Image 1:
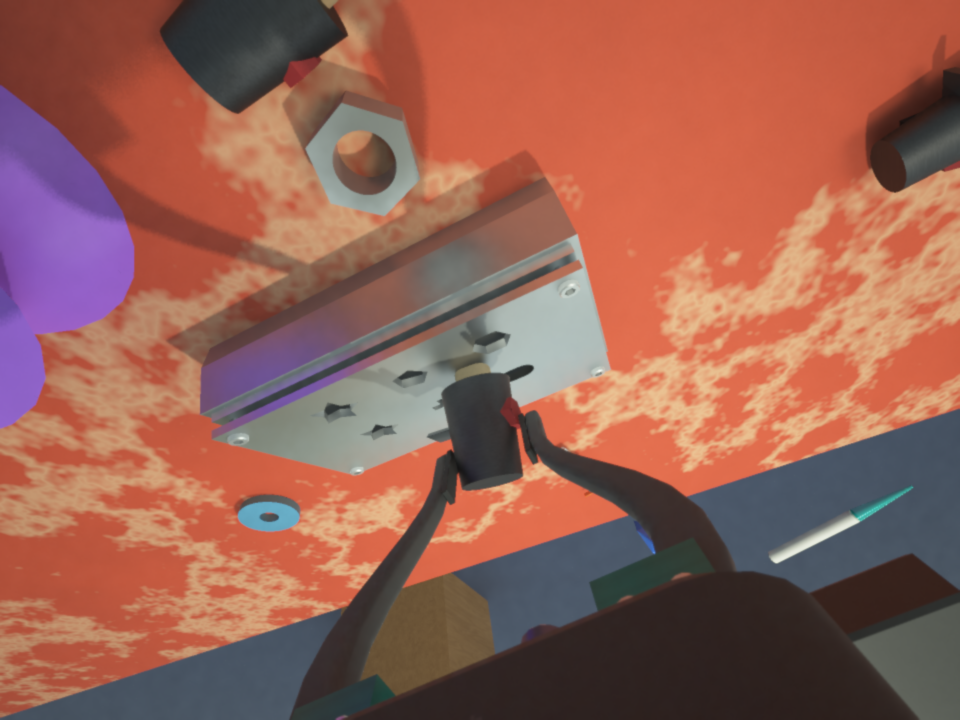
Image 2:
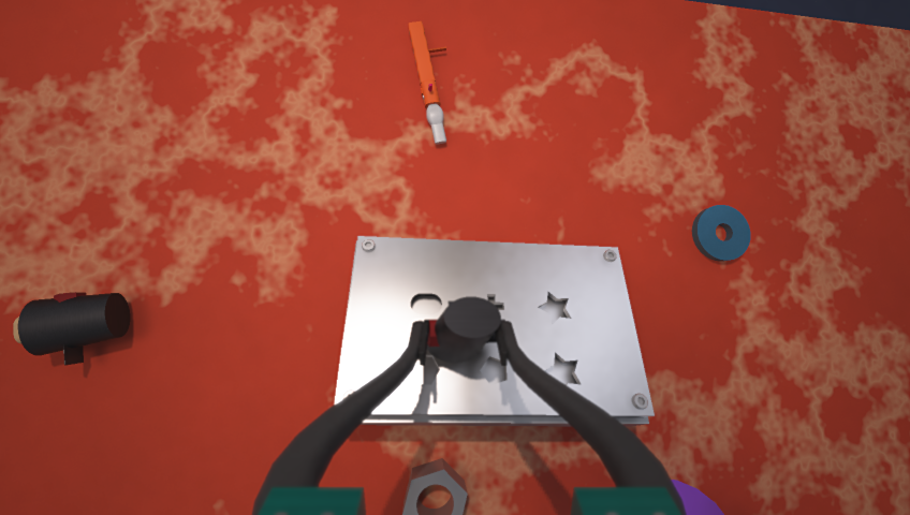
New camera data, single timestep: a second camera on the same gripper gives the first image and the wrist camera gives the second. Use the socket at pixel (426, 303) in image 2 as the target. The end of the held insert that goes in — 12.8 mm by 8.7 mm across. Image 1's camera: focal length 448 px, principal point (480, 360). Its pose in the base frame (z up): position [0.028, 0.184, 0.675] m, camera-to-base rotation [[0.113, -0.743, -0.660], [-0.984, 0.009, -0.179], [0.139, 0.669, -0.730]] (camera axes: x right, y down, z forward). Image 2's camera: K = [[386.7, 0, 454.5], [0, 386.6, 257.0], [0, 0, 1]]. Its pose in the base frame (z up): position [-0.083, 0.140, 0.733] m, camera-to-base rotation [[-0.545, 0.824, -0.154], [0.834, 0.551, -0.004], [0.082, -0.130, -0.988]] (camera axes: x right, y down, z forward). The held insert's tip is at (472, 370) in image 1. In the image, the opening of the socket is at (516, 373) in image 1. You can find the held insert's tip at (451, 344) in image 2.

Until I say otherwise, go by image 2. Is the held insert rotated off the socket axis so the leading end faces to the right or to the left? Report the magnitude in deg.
6° left
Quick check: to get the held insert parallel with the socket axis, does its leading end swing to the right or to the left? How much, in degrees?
6° right
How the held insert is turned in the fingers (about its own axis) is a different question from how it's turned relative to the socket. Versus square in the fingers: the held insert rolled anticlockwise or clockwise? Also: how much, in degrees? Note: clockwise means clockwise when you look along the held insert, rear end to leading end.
5° anticlockwise
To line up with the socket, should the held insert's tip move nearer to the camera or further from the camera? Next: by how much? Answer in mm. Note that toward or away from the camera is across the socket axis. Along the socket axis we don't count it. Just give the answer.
17 mm further
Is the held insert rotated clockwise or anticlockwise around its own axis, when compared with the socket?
Anticlockwise
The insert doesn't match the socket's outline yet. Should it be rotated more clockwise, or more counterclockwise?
It should be rotated more clockwise.
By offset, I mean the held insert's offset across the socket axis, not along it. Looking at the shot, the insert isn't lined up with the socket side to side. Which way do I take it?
Left
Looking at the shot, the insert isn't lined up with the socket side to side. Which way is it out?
Right
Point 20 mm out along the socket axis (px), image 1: (533, 422)
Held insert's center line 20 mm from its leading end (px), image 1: (482, 425)
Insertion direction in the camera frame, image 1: [-0.27, -0.84, 0.47]
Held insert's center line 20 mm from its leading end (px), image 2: (461, 331)
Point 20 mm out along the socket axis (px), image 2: (427, 286)
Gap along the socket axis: 1 mm
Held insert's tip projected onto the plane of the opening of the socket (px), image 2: (451, 344)
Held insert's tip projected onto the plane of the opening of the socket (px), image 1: (471, 368)
